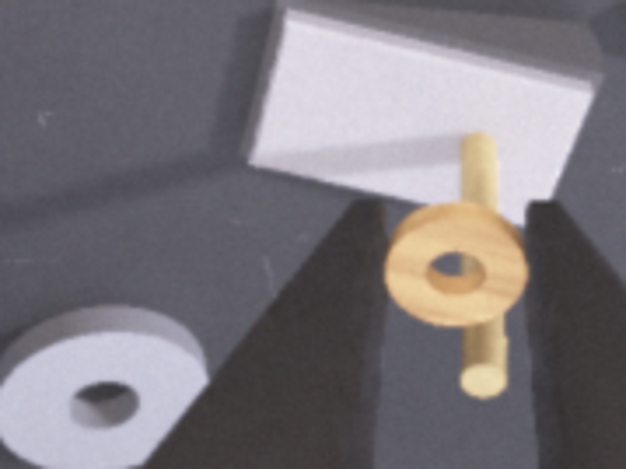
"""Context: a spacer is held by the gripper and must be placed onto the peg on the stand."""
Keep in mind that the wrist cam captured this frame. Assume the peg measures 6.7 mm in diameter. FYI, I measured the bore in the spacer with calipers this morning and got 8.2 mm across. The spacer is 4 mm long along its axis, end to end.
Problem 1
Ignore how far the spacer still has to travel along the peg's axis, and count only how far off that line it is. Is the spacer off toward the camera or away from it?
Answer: toward
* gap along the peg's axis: 1.0 mm
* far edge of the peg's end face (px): (483, 396)
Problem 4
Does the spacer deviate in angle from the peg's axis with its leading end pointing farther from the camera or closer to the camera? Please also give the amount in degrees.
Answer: 0°
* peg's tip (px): (483, 380)
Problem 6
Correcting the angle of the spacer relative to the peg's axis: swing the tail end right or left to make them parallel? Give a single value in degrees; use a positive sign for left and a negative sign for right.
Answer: 0
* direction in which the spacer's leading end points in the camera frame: [0.02, -0.61, 0.79]
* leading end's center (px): (455, 254)
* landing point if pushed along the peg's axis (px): (455, 249)
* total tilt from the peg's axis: 0°
